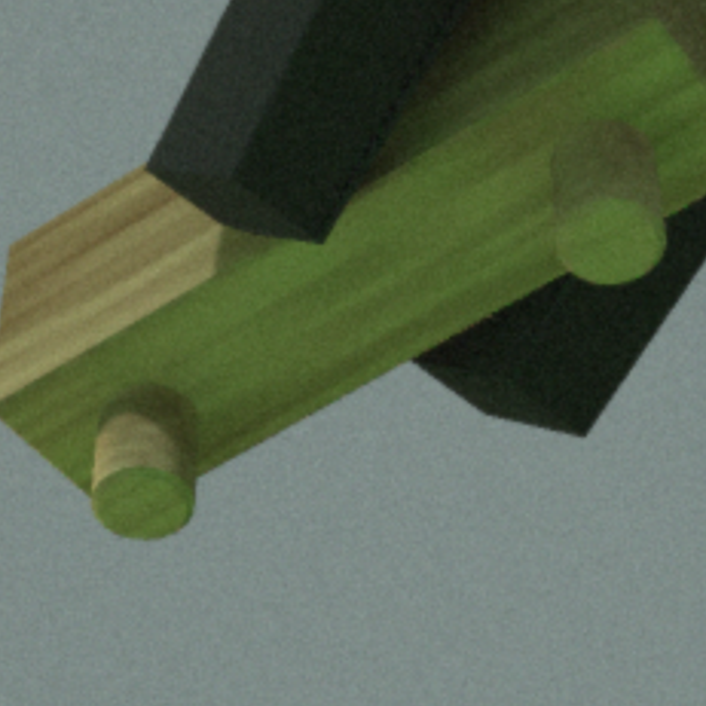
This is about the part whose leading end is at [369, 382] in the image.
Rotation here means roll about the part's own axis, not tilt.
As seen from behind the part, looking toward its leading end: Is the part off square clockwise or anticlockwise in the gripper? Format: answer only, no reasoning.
Anticlockwise
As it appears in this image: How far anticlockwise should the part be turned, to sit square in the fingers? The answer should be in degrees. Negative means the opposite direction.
+10
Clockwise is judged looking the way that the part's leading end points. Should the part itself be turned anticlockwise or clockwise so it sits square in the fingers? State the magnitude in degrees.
Clockwise, 10 degrees
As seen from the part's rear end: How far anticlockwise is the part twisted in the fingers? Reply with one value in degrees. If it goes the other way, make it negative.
+10
